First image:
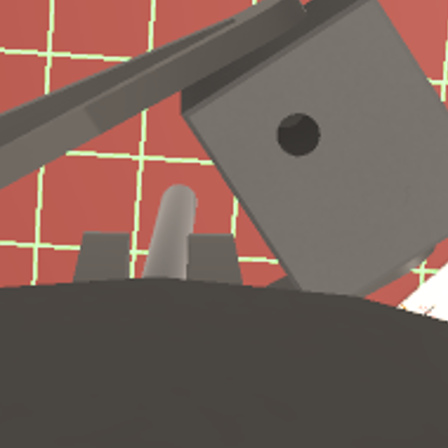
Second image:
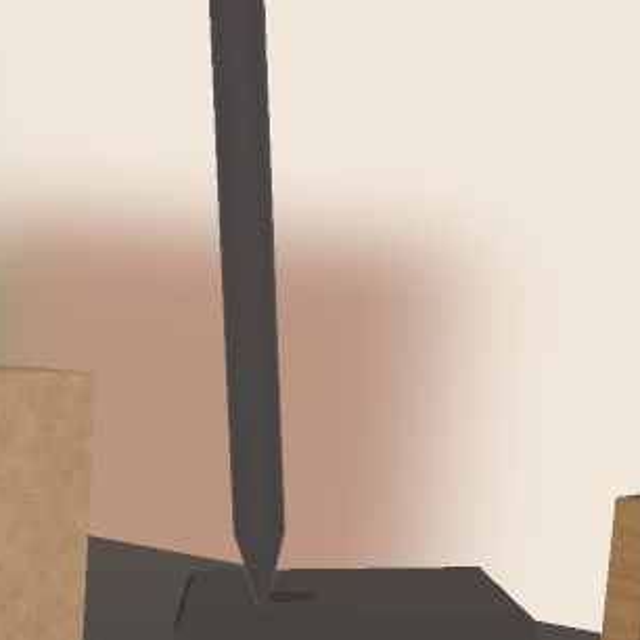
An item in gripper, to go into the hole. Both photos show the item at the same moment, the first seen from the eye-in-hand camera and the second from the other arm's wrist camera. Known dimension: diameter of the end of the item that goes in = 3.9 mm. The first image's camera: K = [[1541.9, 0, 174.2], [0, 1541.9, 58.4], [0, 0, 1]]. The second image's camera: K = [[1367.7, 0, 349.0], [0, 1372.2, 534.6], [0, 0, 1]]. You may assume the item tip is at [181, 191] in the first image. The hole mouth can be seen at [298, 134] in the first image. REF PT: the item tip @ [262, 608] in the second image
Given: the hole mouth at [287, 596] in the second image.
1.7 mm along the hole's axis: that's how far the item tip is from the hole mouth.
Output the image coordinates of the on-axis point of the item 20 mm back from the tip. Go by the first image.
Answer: [173, 231]
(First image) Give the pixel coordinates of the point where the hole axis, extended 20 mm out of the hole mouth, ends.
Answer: [314, 168]
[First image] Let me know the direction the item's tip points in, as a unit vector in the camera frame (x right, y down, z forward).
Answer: [0.04, -0.11, 0.99]
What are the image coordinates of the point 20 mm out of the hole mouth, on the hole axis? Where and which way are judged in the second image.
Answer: [285, 359]
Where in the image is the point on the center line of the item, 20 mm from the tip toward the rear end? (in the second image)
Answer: [251, 336]
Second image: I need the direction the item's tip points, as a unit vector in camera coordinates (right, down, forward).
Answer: [0.03, 0.99, 0.17]
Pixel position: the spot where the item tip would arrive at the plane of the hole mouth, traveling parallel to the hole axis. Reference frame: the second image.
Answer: [262, 631]
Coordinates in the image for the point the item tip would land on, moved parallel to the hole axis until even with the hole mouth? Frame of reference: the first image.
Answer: [181, 188]
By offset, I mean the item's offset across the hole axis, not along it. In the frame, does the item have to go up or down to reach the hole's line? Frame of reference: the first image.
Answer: It has to go up in the frame.
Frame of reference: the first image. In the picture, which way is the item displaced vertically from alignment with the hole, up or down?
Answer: Down
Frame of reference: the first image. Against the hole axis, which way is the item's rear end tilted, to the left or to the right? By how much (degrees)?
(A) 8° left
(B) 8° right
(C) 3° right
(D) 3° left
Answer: D
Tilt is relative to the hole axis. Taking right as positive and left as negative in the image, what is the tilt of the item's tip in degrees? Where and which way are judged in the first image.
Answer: 3°
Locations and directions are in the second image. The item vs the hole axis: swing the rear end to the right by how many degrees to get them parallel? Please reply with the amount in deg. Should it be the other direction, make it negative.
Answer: 2
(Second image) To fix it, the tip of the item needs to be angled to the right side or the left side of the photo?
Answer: It needs to be angled to the left side.
